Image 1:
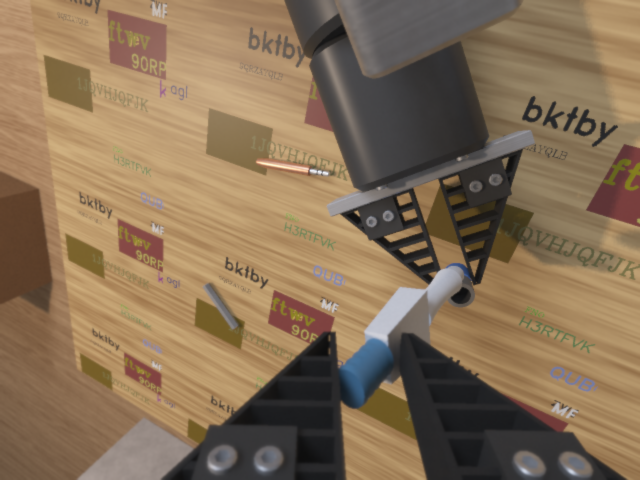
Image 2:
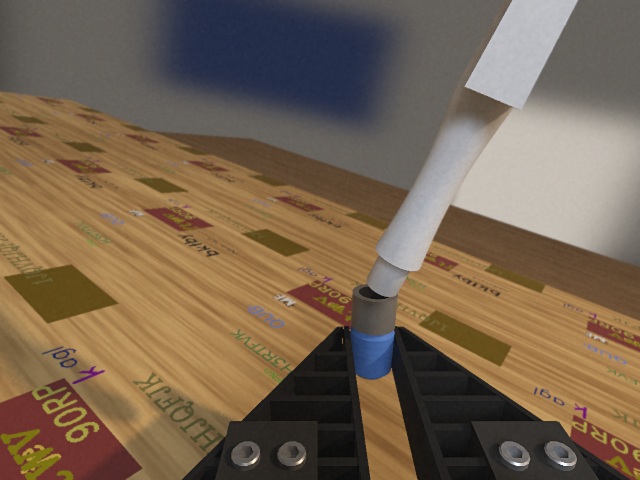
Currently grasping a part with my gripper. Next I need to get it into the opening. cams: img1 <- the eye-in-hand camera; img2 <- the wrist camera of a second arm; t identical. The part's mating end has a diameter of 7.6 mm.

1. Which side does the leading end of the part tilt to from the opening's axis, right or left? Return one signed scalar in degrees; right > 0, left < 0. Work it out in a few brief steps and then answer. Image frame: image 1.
Leading end at (455, 274)
50 mm back along its center line: (406, 326)
If it were straight, that would be at (469, 346)
The difference has a component of 58.2 px left
At about 3.38 px/mm, that's 58.2 / 3.38 = 17.2 mm
Its tail end leans asin(17.2 / 50) = 20° that way, so its leading end points right
Answer: 20

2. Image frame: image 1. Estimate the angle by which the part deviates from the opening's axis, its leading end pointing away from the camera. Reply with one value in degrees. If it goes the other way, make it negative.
9

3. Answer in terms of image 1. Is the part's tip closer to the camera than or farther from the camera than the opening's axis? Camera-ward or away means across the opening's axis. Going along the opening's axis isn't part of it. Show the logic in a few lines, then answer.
Image 1: leading end at (455, 274), opening at (460, 295)
Image 2: leading end at (381, 286), opening at (375, 292)
Let g be the gap along the axis, d the offset away from image 1's camera, and s the offset to the right in image 1
s ≈ -0.5 mm
In image 1 it looks -8.9 mm out along the axis: 0.48 g + 0.88 d = -8.9
In image 2 it looks 1.4 mm out along the axis: 0.92 g + 0.39 d - 0.02 s = 1.4
Solving: g = 7.5 mm, d = -14.2 mm
Answer: Closer
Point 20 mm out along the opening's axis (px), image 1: (465, 319)
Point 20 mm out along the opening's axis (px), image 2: (380, 218)
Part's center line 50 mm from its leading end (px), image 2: (508, 52)
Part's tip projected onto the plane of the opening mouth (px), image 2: (378, 317)
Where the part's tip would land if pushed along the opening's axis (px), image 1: (453, 266)
